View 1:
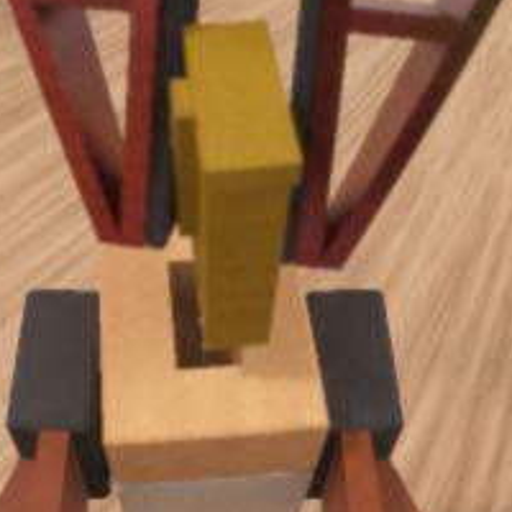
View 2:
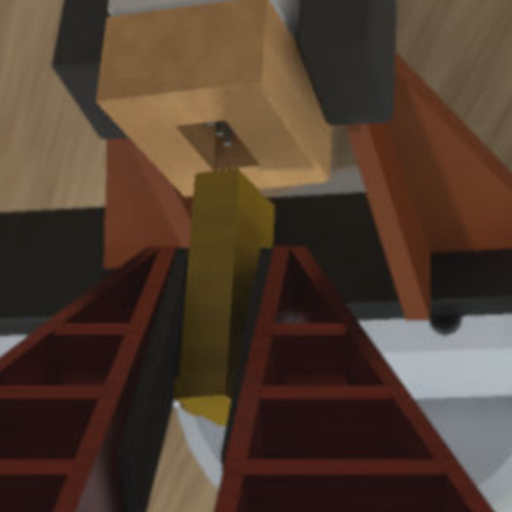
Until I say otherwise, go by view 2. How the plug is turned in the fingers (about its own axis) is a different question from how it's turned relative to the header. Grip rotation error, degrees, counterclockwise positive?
+15°
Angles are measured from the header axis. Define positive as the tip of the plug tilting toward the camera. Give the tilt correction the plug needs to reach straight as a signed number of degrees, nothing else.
-2
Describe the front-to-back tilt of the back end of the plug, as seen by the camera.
Leaning away from the camera
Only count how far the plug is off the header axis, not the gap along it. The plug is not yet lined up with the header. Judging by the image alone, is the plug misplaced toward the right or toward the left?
Toward the right
